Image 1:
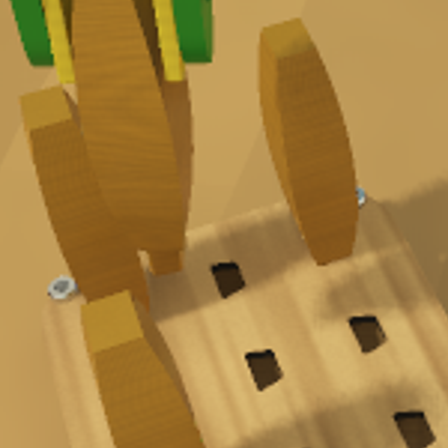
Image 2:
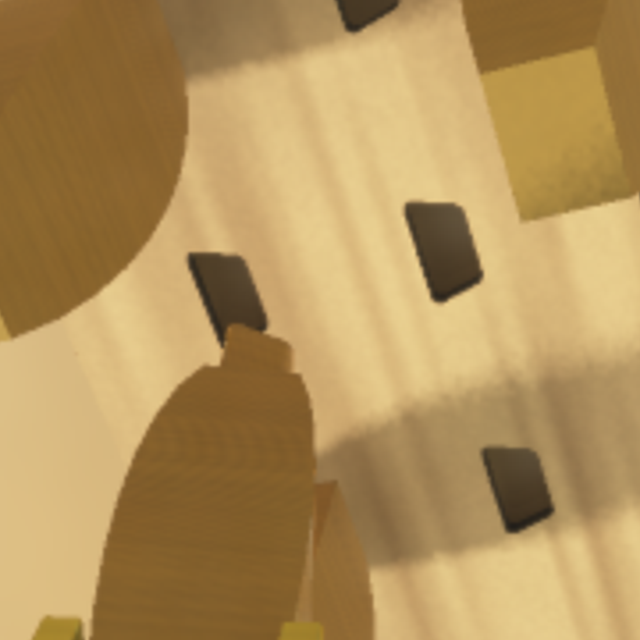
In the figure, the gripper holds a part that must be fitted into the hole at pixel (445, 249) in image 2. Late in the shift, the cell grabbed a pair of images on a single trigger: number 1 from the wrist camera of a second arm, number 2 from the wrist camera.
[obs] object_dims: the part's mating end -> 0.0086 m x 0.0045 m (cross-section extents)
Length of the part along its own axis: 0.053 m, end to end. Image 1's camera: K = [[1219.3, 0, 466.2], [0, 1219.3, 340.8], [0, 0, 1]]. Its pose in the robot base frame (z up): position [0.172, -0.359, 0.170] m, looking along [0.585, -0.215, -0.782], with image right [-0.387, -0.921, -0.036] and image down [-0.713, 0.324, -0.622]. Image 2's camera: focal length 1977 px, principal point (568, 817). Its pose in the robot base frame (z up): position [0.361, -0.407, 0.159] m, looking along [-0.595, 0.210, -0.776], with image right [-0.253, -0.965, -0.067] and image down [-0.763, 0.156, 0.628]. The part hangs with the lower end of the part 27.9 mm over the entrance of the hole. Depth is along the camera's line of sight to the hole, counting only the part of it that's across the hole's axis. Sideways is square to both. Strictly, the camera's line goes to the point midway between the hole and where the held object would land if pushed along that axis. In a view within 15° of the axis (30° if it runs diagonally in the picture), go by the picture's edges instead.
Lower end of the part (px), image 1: (170, 255)
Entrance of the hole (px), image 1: (264, 367)
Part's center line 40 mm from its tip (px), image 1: (125, 52)
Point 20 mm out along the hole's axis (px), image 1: (243, 291)
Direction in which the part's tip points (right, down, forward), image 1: [-0.05, 0.58, 0.81]
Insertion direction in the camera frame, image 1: [0.04, 0.62, 0.78]
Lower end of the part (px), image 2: (260, 378)
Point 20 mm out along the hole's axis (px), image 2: (414, 359)
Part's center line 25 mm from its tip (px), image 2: (219, 588)
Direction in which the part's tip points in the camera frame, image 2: [-0.02, -0.67, 0.74]
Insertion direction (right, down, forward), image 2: [0.07, -0.63, 0.78]
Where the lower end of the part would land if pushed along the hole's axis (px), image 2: (325, 221)
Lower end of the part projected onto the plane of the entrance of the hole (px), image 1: (207, 366)

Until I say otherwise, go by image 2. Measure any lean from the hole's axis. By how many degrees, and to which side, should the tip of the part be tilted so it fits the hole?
6° to the right

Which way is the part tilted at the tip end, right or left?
Left

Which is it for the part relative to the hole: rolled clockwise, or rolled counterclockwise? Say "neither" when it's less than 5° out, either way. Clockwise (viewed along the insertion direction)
Clockwise

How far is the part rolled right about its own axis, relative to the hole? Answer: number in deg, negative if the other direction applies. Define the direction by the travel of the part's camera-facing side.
+21
